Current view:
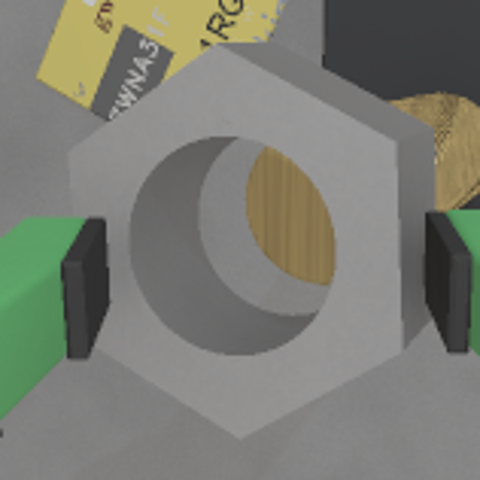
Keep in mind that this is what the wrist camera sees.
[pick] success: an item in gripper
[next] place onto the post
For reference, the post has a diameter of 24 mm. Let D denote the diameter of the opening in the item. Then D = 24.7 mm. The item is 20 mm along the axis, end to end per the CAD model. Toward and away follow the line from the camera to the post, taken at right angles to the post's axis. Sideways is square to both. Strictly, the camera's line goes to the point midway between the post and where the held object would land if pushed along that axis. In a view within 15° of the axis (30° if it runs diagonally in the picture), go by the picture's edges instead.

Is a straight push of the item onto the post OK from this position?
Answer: Yes. It's lined up and straight, so guide it straight on.
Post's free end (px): [320, 204]
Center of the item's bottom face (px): [287, 221]
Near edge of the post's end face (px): [390, 172]
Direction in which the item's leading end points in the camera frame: [0.35, -0.20, 0.91]
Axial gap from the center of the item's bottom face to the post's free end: 13.9 mm
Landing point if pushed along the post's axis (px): [319, 205]
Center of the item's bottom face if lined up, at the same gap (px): [288, 219]
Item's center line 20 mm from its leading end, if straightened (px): [228, 248]
